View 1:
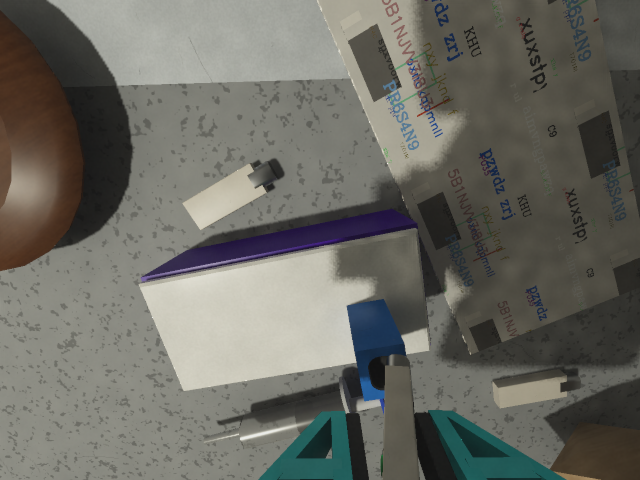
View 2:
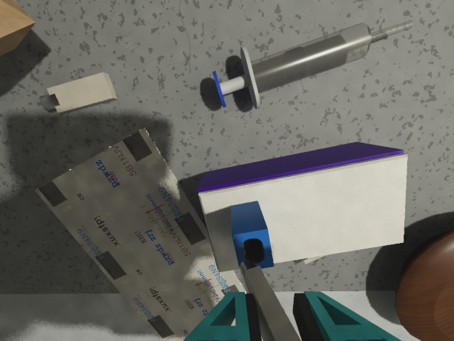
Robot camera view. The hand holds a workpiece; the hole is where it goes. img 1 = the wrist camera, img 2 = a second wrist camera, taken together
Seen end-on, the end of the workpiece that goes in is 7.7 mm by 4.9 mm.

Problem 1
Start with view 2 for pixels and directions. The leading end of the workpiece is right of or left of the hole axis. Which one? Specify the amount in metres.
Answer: left, 0.0027 m

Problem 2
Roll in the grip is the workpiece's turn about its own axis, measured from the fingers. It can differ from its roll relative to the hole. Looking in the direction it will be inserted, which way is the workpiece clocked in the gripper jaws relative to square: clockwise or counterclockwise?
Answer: Counterclockwise

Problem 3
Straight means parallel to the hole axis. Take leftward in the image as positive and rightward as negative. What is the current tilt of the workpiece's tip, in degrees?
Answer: 14°

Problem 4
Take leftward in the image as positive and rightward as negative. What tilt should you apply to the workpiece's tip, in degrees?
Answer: -14°

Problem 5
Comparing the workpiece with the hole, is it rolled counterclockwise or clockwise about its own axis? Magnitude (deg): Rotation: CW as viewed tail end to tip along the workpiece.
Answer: clockwise, 3°

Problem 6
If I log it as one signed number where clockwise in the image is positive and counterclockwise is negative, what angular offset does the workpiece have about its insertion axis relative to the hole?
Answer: 3°

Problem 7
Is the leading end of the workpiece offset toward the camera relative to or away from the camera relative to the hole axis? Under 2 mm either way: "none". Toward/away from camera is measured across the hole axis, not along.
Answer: away

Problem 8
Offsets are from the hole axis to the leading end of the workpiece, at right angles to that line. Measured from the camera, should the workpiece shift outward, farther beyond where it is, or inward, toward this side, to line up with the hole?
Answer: Inward

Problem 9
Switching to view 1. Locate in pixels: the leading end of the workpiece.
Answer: [398, 368]

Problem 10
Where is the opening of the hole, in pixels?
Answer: [383, 373]

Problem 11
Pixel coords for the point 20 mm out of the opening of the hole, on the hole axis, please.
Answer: [412, 471]

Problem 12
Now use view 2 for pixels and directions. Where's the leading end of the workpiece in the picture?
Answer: [247, 270]

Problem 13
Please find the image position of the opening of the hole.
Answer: [253, 251]

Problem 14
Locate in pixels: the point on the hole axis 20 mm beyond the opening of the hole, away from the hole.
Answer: [265, 316]

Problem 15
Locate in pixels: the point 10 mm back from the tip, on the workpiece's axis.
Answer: [260, 299]

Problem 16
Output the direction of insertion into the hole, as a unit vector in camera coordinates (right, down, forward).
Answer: [0.01, -0.26, 0.96]

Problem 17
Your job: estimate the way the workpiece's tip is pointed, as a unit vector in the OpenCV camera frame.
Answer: [-0.23, -0.21, 0.95]

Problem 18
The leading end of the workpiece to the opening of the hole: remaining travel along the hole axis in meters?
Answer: 0.0033 m

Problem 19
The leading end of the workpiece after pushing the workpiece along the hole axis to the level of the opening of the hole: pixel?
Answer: [246, 262]

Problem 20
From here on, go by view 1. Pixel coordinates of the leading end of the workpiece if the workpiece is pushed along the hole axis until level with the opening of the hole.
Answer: [394, 357]
